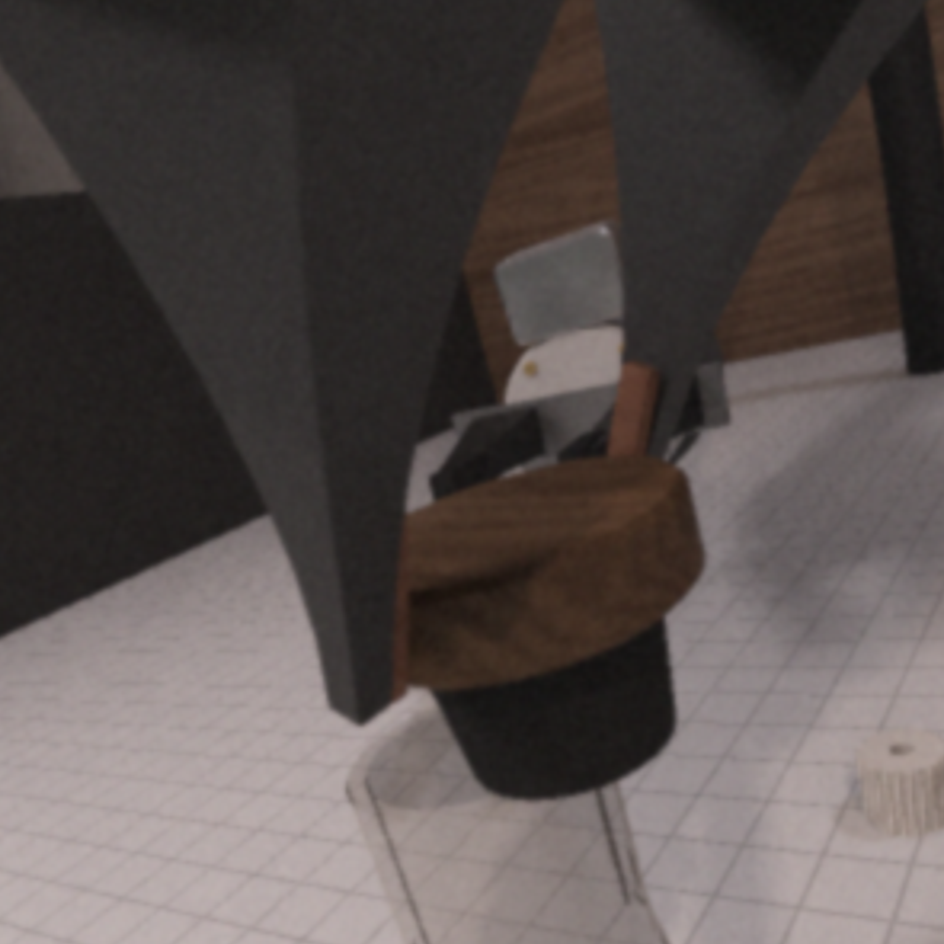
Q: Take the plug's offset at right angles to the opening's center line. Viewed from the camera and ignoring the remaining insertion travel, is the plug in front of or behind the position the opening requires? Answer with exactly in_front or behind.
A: in_front

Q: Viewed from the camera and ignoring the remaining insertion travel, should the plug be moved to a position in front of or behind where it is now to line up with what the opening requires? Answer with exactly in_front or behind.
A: behind

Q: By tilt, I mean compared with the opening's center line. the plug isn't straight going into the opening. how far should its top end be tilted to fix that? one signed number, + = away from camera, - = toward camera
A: +2°

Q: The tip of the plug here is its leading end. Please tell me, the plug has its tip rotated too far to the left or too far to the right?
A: Too far to the right.

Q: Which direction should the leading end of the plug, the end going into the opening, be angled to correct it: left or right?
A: left

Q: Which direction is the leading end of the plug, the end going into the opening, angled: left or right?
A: right

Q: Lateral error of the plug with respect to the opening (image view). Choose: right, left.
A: Right

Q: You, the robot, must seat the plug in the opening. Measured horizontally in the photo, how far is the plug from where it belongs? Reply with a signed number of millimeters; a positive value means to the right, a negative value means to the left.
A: +12.5 mm

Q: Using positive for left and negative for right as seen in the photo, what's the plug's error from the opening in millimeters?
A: -12.5 mm
